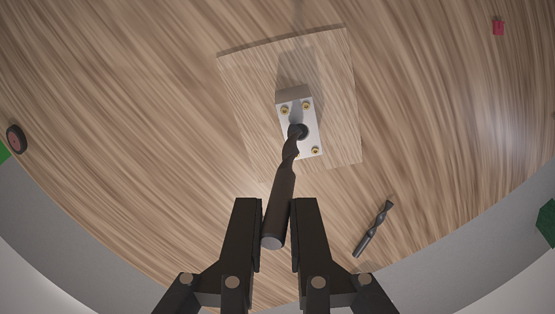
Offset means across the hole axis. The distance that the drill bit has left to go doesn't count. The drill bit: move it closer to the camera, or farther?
Farther
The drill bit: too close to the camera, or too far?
Too close
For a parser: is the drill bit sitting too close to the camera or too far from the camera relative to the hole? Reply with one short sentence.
It is too close to the camera.
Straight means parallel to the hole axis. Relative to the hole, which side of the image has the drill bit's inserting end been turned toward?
Right
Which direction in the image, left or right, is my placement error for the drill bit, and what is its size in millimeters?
Left, 2.4 mm
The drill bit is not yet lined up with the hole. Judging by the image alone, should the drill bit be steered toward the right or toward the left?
Toward the right
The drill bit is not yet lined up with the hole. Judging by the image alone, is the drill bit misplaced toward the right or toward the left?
Toward the left
